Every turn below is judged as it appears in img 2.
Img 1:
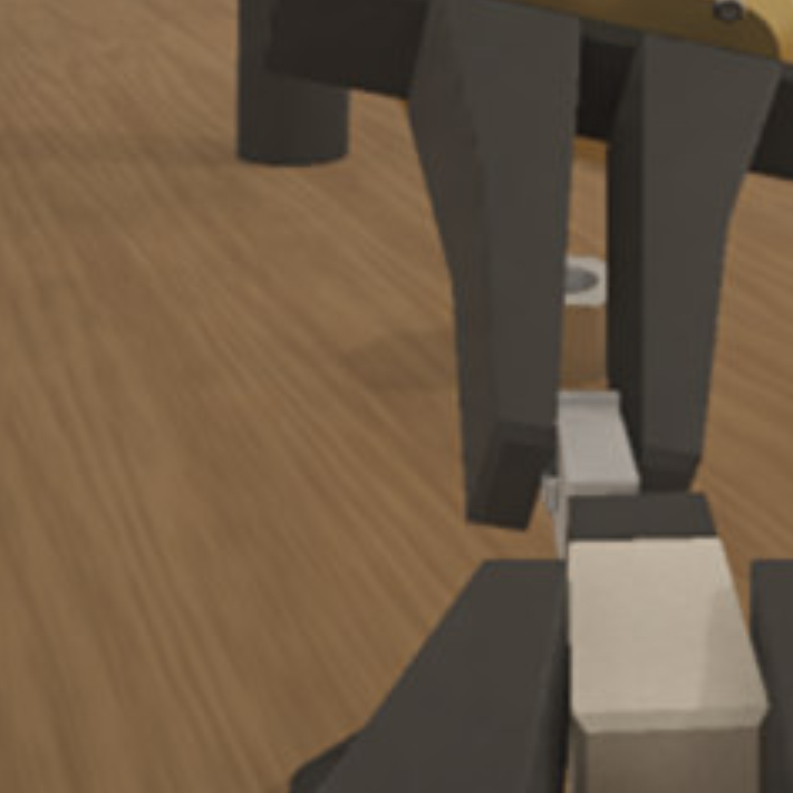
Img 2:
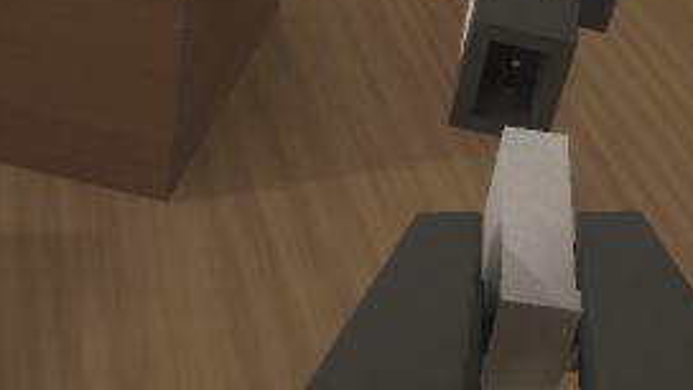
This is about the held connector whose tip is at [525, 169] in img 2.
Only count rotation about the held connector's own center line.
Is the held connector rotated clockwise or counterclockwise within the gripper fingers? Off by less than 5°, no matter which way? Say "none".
clockwise
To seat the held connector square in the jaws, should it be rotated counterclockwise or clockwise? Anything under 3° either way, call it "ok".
counterclockwise
